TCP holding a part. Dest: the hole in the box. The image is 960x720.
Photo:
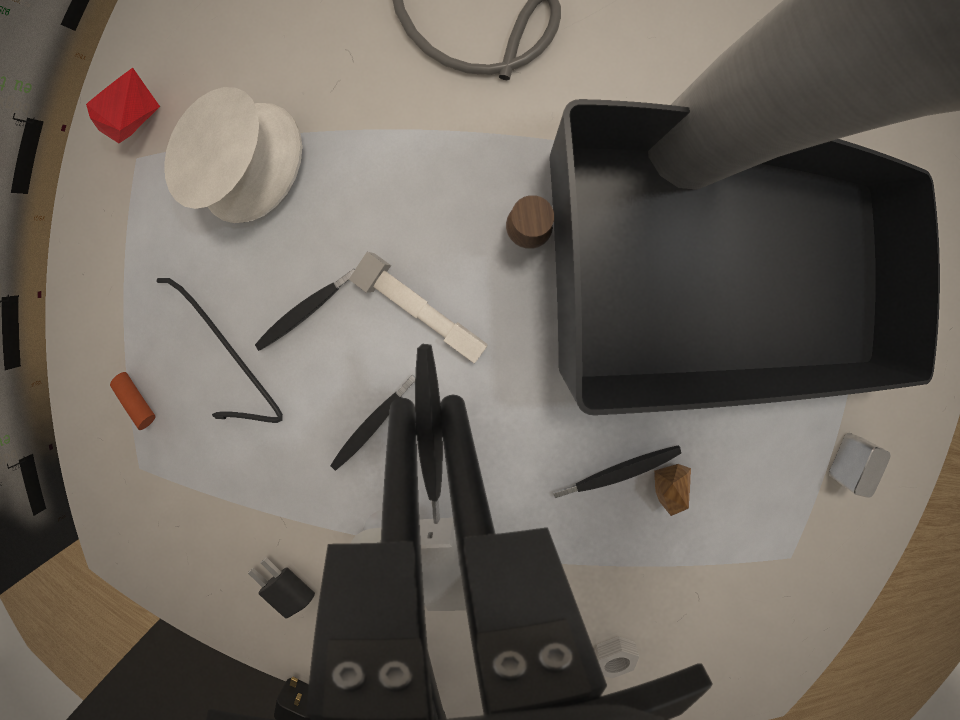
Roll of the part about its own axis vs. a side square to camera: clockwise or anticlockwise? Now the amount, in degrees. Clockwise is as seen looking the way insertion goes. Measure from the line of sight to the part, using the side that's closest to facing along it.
Unclear from this view: somewhere between 34.0 degrees clockwise and 5.0 degrees anticlockwise. I'd look again from closer, or from another side.
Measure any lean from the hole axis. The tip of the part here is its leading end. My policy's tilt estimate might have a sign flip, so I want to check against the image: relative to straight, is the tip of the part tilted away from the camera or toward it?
The tip is tilted away from the camera.
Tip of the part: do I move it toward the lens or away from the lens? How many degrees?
Toward the lens, 4.4°
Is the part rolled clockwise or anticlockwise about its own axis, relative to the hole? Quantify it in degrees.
Hard to tell from this view: somewhere between 42.0 degrees clockwise and 3.0 degrees clockwise. I'd look again from closer, or from another side.
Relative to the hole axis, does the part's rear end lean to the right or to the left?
right
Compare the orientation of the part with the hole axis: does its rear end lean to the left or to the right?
right
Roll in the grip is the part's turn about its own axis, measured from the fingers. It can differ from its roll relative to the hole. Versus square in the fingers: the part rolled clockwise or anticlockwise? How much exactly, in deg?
Unclear from this view: probably between 47.0 degrees clockwise and 8.0 degrees clockwise. I'd look again from closer, or from another side.
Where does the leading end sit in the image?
[436, 521]
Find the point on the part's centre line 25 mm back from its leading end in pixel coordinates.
[433, 478]
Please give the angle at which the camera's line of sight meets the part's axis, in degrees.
44.2 degrees
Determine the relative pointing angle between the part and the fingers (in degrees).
90.0 degrees
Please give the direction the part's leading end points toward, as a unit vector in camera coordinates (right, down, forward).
[0.00, 0.91, 0.41]
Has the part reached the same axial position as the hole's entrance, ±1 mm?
no
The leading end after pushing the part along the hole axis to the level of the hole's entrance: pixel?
[440, 531]
